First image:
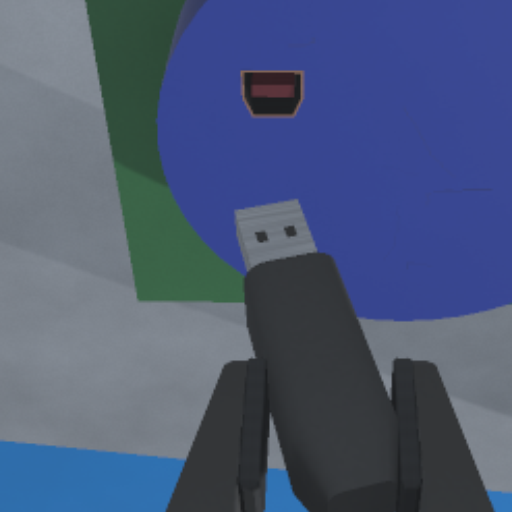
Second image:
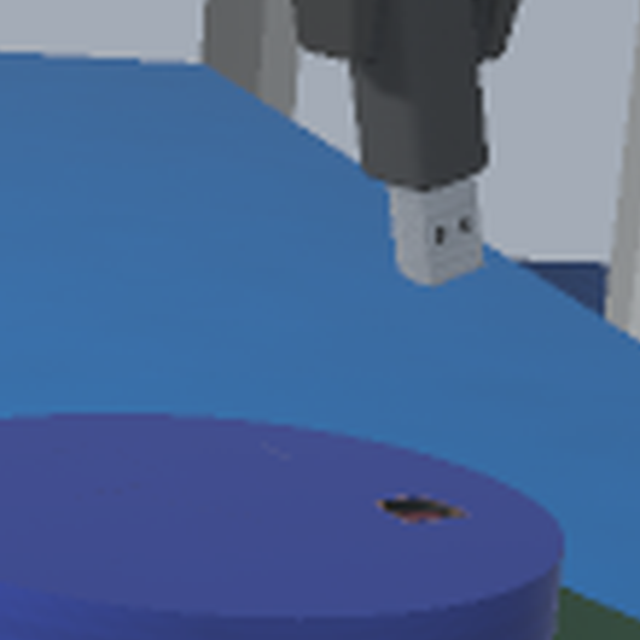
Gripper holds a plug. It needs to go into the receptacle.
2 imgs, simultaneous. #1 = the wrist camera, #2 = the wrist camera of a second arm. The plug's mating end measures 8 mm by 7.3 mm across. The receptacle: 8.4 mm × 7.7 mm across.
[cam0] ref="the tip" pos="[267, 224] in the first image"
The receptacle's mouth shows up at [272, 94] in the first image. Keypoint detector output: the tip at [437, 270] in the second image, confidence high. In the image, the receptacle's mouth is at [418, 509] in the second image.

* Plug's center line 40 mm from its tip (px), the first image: [359, 502]
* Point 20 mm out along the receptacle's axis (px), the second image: [435, 341]
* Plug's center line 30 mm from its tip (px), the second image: [408, 14]
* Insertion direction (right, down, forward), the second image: [-0.10, 0.96, 0.27]
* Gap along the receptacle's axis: 28 mm
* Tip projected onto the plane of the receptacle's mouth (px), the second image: [413, 509]
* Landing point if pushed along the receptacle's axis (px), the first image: [276, 95]
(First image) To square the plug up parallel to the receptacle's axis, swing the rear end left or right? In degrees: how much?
Left, 16°
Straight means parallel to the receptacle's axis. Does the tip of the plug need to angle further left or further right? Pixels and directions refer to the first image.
Further right
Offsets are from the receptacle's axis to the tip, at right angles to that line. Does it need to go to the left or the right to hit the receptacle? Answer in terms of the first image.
left
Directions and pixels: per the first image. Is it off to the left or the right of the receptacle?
right
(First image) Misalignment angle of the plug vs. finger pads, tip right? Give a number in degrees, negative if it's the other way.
-16
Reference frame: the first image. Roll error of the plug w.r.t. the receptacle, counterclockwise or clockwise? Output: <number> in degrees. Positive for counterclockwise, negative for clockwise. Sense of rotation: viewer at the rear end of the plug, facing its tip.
1
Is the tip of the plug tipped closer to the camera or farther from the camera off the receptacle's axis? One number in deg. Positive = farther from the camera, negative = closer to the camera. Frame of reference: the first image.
2
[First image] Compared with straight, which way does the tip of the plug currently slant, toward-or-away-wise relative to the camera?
Away from the camera
